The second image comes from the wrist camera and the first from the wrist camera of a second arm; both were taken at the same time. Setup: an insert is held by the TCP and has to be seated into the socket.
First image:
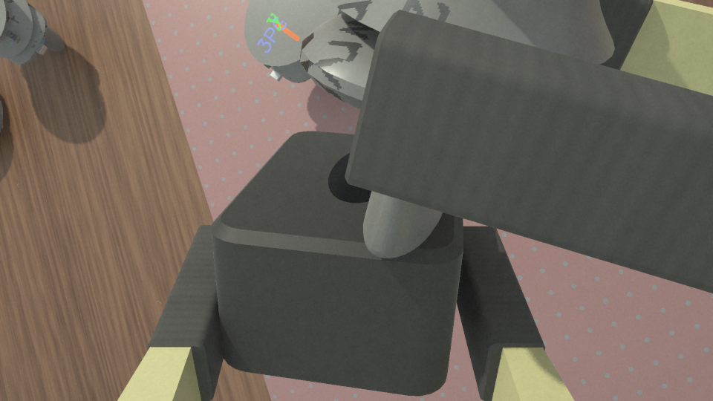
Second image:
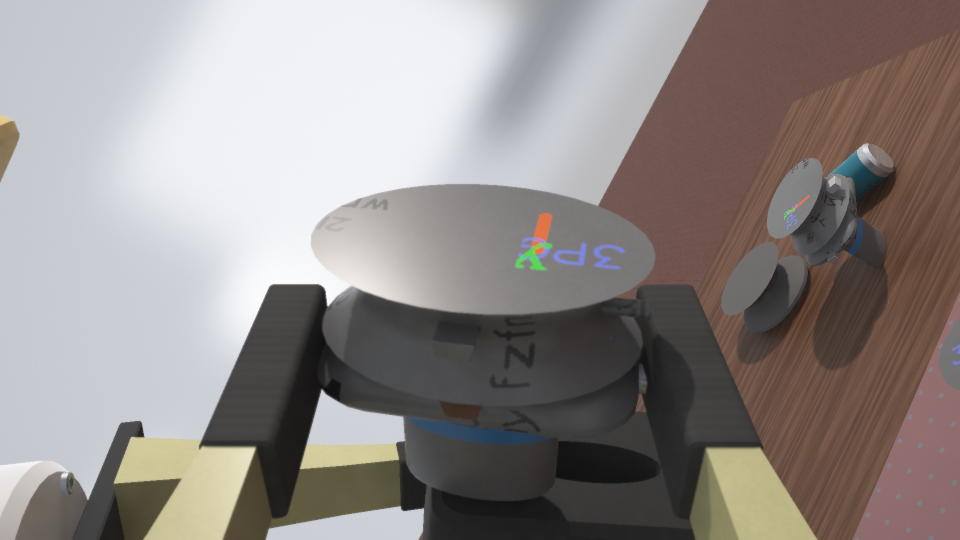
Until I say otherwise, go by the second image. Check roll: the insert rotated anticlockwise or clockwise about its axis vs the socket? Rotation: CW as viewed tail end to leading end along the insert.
clockwise
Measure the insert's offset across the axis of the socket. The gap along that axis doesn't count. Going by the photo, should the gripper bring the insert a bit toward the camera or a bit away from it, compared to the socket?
A bit away from the camera, 16.4 mm.
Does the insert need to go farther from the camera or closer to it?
Farther from the camera, by 16.4 mm.
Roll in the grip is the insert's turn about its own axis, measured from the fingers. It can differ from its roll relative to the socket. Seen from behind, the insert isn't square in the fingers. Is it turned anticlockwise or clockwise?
clockwise
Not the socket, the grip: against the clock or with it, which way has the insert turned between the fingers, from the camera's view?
with
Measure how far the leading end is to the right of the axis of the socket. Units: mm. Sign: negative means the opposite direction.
-22.2
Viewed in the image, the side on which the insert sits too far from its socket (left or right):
Left
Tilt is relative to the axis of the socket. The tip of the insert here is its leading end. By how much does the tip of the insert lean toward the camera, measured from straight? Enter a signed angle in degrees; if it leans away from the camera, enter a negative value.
-12.8°
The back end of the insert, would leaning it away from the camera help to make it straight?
Yes
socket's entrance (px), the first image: (364, 172)
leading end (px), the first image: (405, 214)
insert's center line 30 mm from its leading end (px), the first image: (453, 61)
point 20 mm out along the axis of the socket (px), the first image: (367, 86)
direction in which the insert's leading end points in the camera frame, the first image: [-0.21, 0.81, 0.54]
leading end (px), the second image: (479, 475)
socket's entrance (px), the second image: (587, 461)
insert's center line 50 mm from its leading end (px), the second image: (479, 272)
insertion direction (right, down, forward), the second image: [-0.11, 0.93, 0.35]
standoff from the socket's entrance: 2.5 mm
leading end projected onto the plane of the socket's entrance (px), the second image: (478, 486)
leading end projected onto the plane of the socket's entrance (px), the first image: (404, 226)
